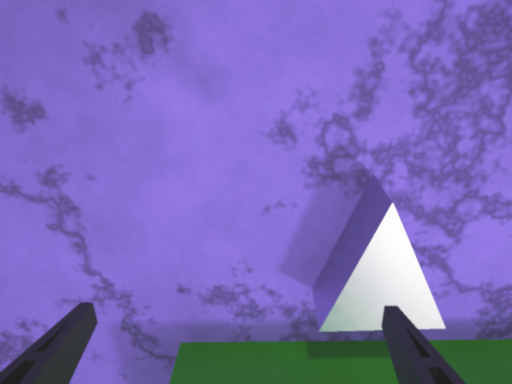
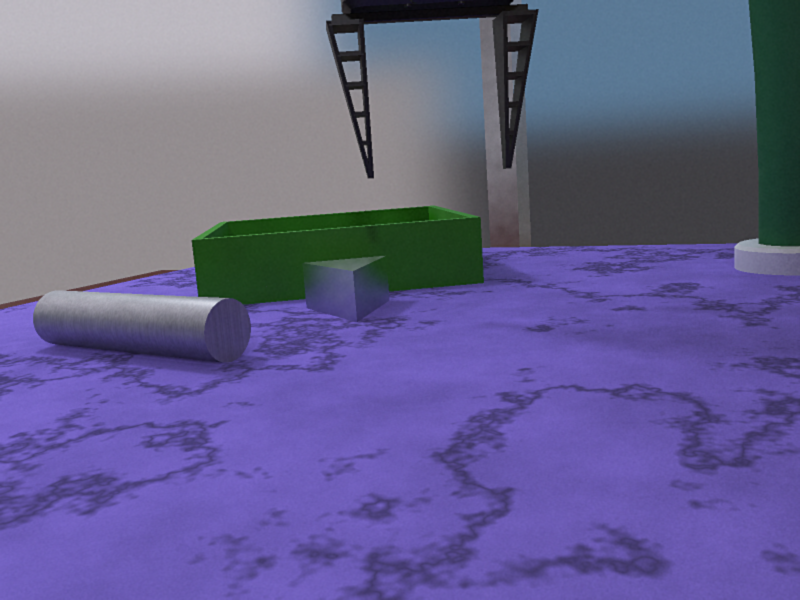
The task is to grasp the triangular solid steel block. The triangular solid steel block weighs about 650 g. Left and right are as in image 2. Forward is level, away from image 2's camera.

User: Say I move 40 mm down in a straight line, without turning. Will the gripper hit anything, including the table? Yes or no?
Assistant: No
